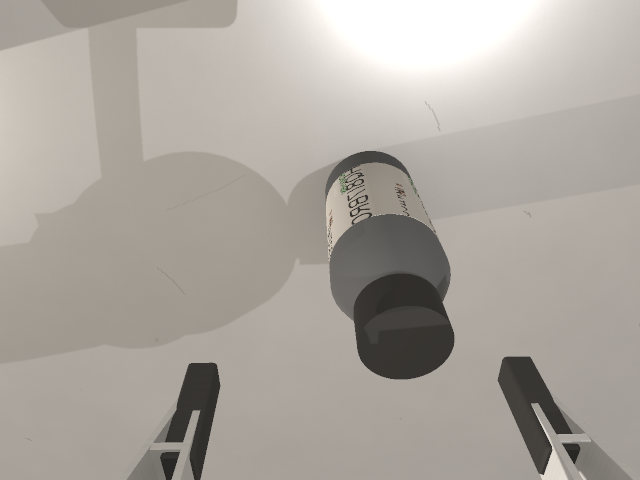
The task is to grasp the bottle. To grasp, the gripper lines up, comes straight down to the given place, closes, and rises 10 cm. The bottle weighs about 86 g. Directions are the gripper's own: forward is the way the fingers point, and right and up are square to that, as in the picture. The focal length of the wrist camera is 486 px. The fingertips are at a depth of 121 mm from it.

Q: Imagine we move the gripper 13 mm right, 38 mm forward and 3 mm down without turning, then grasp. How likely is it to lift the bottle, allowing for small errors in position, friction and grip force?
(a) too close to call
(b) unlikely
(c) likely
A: c

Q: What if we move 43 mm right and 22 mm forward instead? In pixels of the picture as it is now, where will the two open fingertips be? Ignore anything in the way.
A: [379, 315] and [621, 310]

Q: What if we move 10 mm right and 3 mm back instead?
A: [258, 382] and [544, 376]
